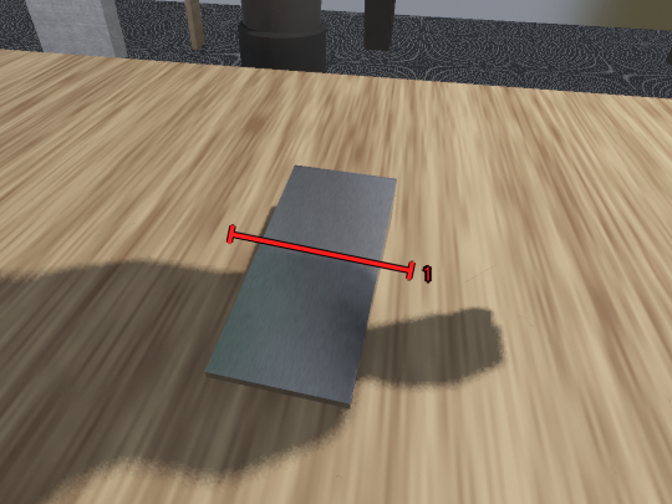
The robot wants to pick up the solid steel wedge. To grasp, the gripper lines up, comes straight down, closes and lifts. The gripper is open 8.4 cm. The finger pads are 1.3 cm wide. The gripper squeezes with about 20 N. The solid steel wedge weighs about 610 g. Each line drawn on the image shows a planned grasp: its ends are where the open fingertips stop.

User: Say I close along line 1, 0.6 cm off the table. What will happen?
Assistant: It's held firmly, and lifts cleanly.
